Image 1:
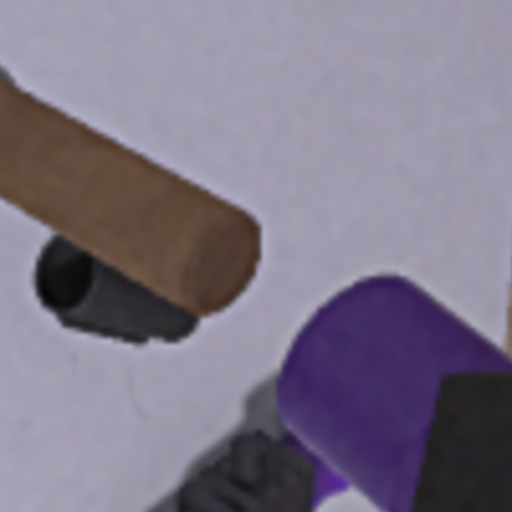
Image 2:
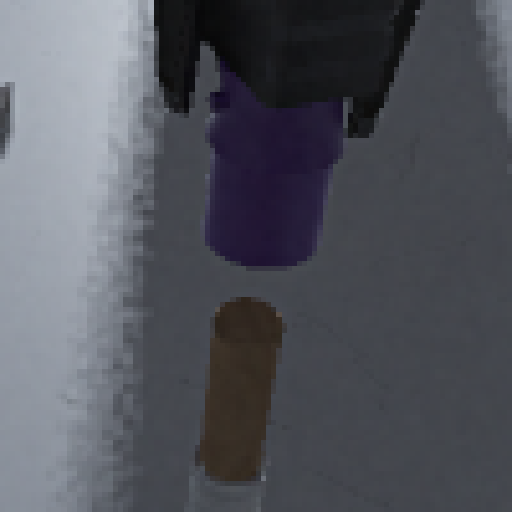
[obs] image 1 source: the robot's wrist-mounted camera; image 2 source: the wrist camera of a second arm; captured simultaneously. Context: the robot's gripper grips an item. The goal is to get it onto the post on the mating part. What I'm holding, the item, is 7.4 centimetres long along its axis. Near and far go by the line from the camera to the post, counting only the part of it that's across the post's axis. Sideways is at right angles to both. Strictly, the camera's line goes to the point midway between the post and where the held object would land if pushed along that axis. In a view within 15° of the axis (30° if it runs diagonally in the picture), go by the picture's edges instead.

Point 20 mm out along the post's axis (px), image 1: (388, 356)
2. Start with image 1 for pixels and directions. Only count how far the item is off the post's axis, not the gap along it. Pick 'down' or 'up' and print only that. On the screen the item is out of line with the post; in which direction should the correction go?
up
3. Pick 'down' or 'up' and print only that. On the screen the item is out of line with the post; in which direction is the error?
down
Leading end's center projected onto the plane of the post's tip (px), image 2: (250, 311)
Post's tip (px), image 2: (248, 320)
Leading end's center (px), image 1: (351, 356)
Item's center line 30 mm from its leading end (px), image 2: (287, 55)
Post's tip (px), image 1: (228, 267)
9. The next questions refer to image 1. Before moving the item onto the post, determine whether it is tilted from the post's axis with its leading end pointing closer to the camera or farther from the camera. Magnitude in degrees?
Farther, 6.9°
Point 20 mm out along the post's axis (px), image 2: (260, 232)
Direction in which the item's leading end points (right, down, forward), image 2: [-0.04, 0.75, 0.66]
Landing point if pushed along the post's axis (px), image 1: (213, 278)
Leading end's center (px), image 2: (260, 236)
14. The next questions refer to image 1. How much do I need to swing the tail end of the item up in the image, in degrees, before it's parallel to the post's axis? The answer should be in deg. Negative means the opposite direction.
8.7
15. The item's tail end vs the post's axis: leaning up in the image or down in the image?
Down
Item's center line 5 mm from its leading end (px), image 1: (386, 385)
